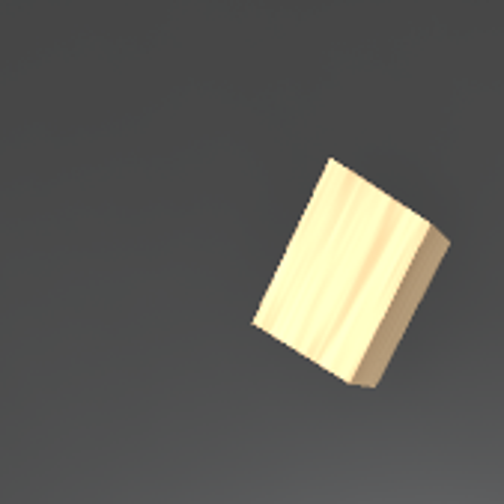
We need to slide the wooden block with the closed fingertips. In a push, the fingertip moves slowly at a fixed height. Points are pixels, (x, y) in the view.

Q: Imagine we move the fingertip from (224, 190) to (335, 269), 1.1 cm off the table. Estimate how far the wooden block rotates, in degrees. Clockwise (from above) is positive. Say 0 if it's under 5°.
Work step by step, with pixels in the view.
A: In the view, it goes mostly right.
The center of mass is at (354, 281).
The push's line passes through the center of mass.
Pushing right, through the center of mass, slides it with almost no turn.
Answer: 0
